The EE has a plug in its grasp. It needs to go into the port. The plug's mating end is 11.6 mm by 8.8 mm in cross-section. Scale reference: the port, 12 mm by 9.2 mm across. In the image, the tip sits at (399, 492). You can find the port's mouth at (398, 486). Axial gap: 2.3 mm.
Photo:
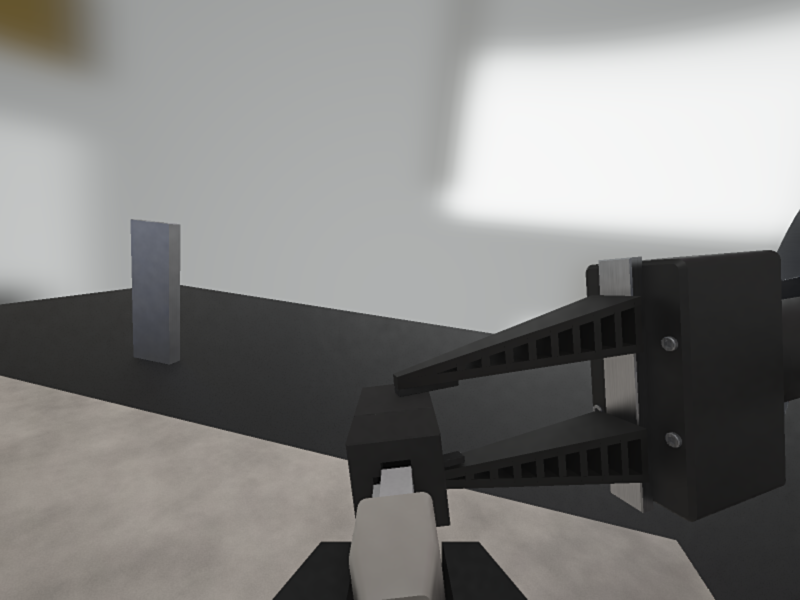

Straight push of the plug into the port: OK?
Yes. It's lined up and straight, so guide it straight in.
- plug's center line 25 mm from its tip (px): (399, 586)
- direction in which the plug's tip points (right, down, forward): [-0.01, -0.07, 1.00]
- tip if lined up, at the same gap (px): (398, 491)
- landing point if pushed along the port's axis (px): (399, 486)
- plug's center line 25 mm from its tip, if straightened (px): (400, 586)
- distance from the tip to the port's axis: 0.2 mm
